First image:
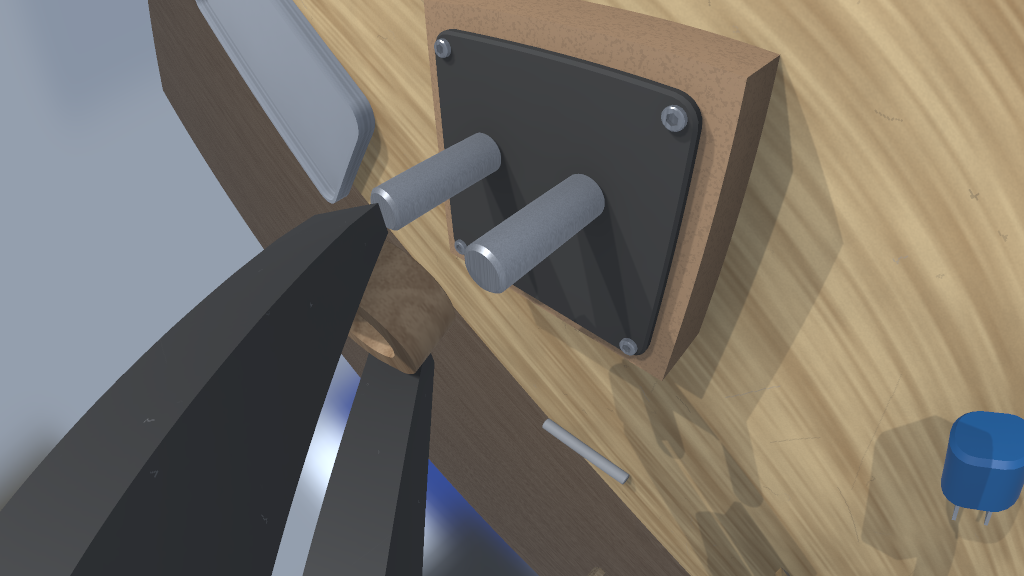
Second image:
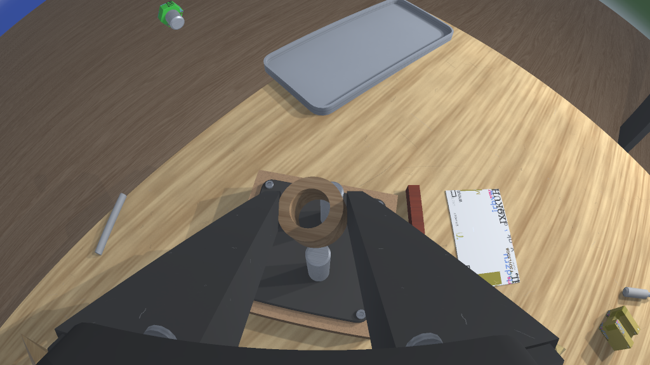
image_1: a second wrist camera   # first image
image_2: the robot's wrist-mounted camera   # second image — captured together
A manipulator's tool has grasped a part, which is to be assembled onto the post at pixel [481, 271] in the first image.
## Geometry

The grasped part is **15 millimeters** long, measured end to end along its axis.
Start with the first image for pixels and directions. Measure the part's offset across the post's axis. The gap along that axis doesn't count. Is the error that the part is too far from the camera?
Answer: Yes
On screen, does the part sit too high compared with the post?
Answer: Yes
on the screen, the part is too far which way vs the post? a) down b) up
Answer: b
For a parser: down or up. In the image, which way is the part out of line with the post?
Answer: up
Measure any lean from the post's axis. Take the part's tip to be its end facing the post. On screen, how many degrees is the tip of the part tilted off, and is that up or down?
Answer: 13°, up
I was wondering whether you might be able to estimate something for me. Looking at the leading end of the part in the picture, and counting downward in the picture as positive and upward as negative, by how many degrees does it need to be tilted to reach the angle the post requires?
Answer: +13°
